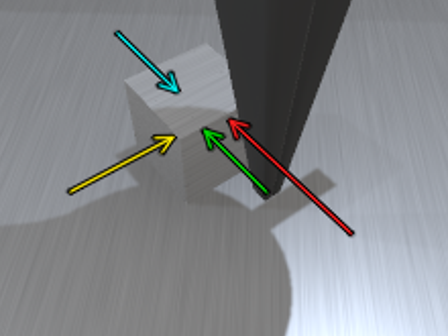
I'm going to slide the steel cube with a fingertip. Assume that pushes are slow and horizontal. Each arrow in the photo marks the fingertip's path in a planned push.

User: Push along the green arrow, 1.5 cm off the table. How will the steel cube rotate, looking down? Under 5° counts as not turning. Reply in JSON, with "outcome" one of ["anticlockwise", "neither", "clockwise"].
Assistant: {"outcome": "neither"}
